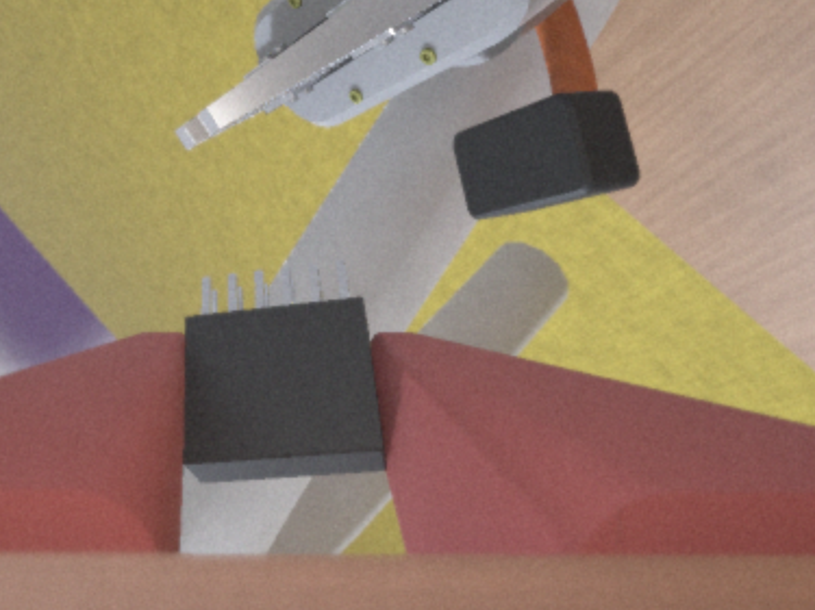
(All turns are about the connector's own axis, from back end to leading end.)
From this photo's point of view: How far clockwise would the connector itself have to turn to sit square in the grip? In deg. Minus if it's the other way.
14
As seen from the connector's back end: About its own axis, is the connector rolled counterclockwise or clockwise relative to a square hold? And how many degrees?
Counterclockwise, 14°
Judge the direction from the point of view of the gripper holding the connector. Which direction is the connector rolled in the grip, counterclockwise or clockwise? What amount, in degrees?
Counterclockwise, 14°
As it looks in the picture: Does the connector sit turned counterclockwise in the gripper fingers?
Yes
